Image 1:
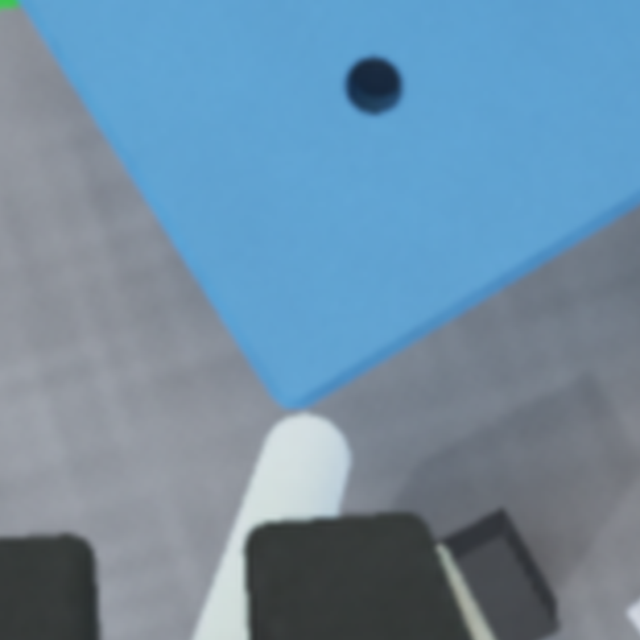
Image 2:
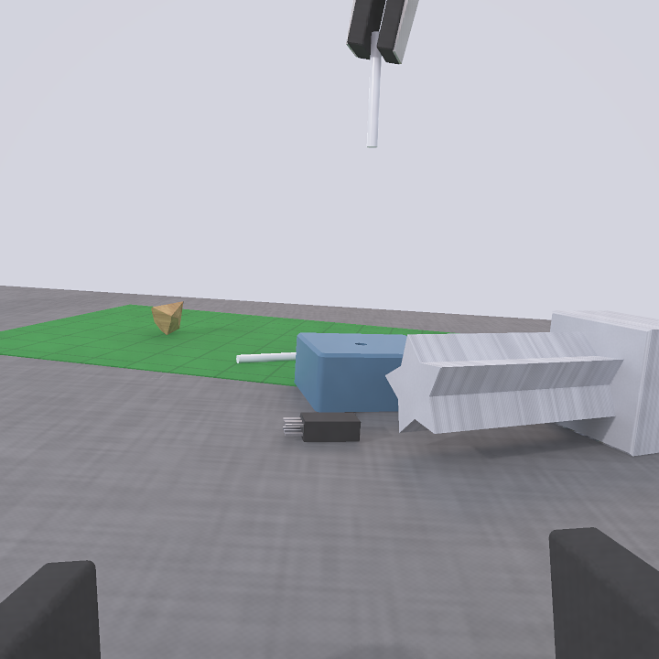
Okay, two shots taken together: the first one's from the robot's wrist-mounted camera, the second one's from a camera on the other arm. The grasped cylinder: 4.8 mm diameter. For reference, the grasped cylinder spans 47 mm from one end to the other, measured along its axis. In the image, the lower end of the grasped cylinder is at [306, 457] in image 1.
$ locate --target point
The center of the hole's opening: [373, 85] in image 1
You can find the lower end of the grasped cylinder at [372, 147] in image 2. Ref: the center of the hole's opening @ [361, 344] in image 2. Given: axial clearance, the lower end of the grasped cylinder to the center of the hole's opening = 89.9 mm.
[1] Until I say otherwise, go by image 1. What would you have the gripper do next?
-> Move the grasped cylinder 6.0 mm up in the image. Then push it straight in.
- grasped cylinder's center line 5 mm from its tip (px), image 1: [296, 489]
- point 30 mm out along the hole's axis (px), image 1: [358, 145]
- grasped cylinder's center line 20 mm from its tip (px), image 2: [374, 99]
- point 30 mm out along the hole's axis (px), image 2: [365, 281]
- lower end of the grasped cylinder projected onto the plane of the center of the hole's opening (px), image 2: [357, 346]
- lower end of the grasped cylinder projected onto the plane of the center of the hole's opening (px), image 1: [375, 146]
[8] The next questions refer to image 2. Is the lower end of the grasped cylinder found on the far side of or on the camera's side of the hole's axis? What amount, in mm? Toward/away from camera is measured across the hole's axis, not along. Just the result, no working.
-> 5.8 mm to the camera's side
